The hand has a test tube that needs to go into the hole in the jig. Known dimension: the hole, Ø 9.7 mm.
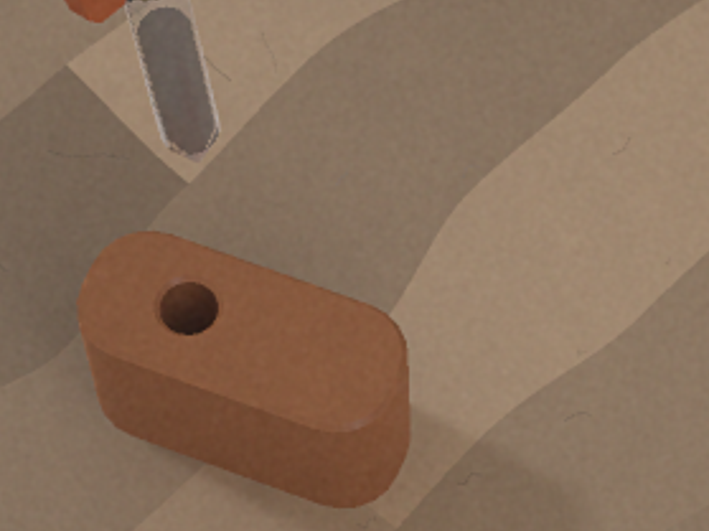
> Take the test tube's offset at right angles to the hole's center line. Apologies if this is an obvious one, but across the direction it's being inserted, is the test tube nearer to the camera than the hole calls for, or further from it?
further
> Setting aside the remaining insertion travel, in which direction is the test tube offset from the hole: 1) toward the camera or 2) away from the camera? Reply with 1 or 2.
2
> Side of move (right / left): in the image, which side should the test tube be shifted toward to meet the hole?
Left
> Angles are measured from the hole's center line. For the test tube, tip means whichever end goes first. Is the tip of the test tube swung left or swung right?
It's swung right.
